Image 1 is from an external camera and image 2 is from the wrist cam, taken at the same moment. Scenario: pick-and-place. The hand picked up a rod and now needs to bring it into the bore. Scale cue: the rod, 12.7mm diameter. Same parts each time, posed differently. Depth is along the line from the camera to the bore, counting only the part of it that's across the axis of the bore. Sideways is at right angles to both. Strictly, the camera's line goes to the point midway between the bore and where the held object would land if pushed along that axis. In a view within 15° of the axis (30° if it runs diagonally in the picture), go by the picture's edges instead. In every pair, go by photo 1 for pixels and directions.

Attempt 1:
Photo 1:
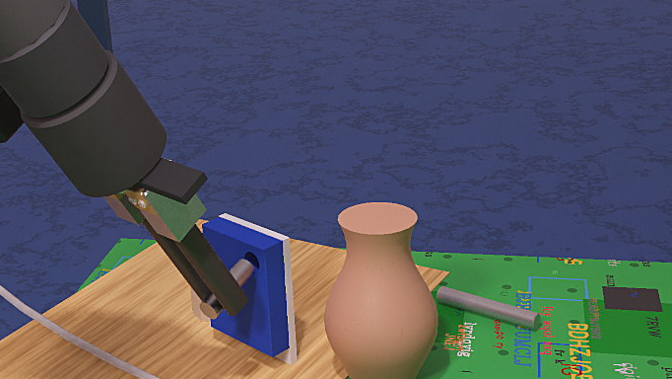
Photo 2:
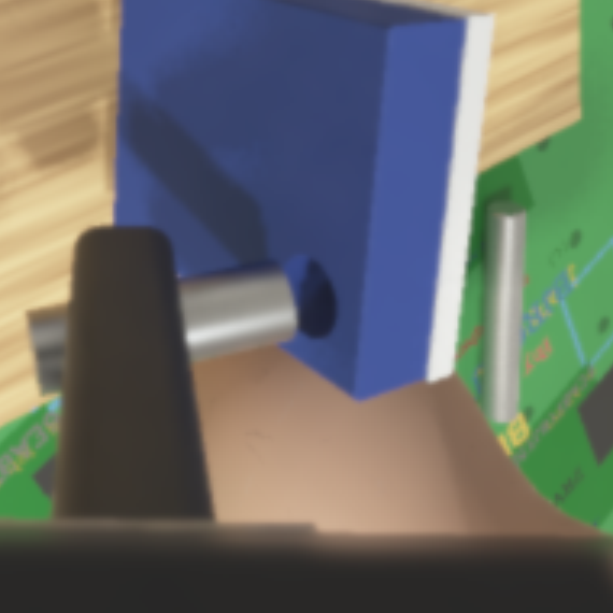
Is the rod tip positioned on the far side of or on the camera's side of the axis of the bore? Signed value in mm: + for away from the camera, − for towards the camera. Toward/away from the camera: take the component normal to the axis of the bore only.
1
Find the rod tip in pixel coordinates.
[246, 267]

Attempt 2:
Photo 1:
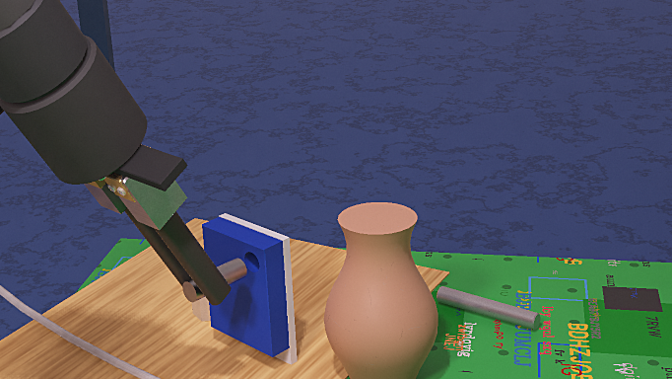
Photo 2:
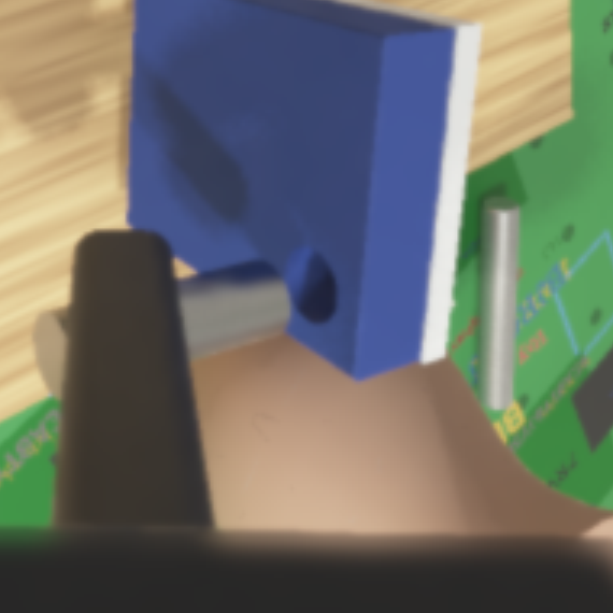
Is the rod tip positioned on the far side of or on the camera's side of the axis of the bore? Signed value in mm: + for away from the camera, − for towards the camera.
0
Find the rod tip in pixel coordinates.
[239, 267]

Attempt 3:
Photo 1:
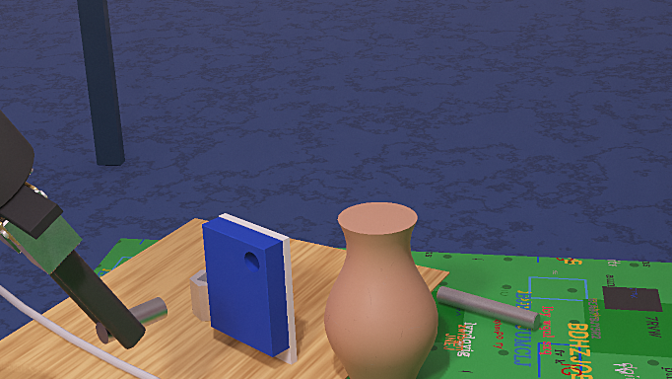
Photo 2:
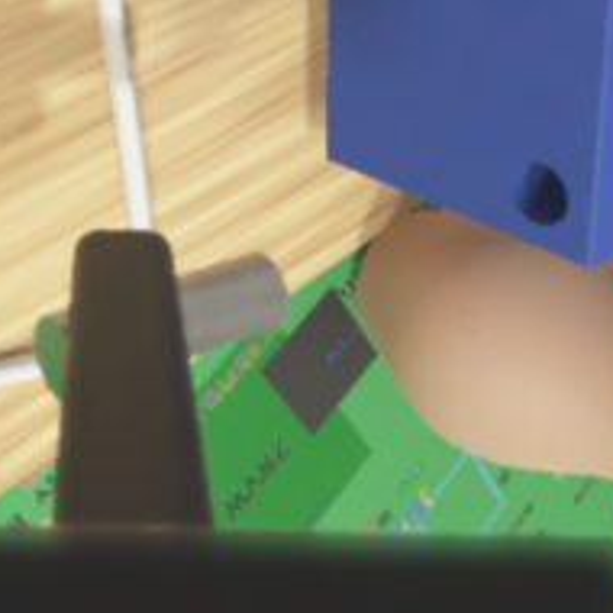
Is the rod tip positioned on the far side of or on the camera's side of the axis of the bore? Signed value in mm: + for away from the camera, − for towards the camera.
2
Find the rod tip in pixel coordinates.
[161, 307]

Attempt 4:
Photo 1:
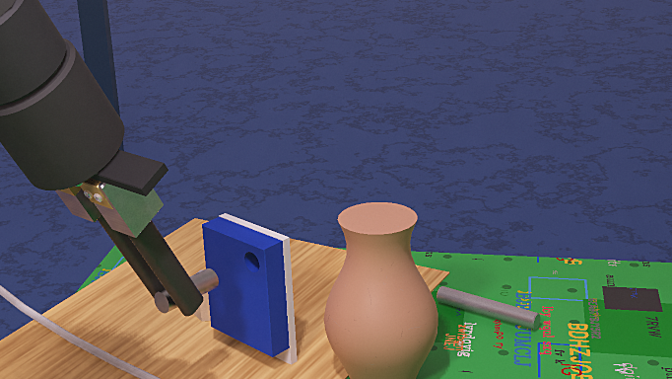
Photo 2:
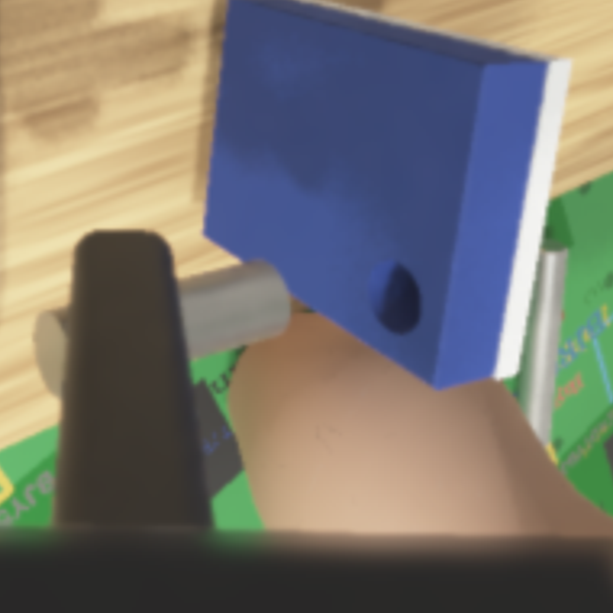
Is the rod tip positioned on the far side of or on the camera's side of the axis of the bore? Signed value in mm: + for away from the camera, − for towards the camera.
4
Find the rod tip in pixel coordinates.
[211, 278]

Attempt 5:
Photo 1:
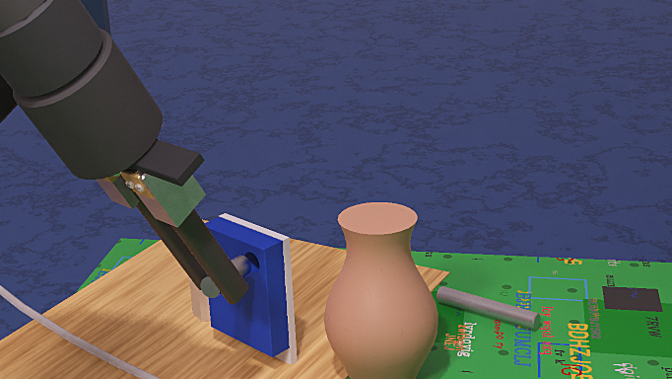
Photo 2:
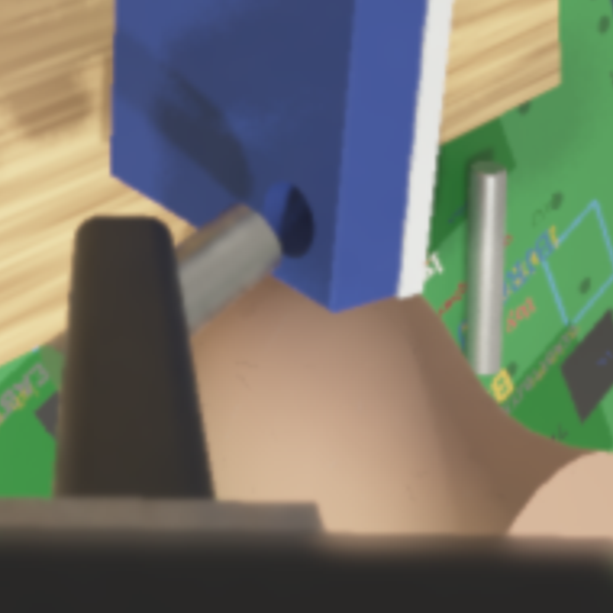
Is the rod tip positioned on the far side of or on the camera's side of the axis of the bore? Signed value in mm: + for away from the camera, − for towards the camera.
-2
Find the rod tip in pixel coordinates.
[242, 265]
